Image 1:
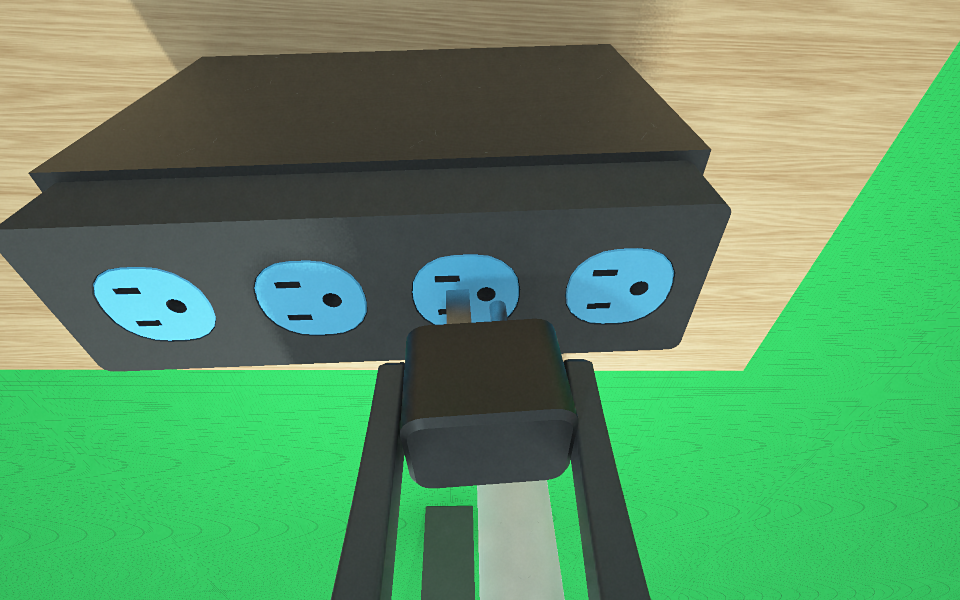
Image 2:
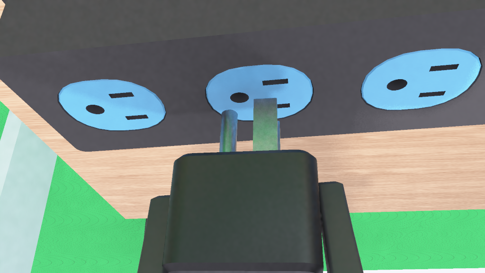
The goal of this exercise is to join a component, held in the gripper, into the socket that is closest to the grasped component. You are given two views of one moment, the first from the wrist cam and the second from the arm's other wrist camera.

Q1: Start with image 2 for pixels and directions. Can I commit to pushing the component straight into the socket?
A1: No. Move the component 0.0029 m to the right. Then slide it straight in.
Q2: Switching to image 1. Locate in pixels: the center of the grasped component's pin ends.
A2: (476, 306)
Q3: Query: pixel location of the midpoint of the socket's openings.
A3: (466, 295)
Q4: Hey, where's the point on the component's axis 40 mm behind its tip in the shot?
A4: (488, 429)
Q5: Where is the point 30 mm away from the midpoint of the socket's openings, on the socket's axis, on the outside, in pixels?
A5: (467, 376)
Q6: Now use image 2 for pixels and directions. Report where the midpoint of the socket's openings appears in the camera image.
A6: (259, 96)
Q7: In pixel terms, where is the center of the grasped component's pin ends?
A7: (249, 111)
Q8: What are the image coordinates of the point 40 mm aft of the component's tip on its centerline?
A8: (246, 252)
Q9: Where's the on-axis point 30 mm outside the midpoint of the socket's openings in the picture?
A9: (262, 192)
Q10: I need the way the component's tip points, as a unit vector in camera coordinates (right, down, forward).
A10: [0.03, -0.88, 0.47]
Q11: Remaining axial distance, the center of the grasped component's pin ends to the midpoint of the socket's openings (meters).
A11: 0.0051 m
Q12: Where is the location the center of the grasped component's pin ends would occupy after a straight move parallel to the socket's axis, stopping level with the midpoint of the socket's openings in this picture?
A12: (249, 96)
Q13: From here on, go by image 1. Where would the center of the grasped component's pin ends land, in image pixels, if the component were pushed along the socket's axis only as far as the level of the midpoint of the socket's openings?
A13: (476, 294)
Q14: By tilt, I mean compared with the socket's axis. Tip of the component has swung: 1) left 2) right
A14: 1
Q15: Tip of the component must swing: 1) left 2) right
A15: 2
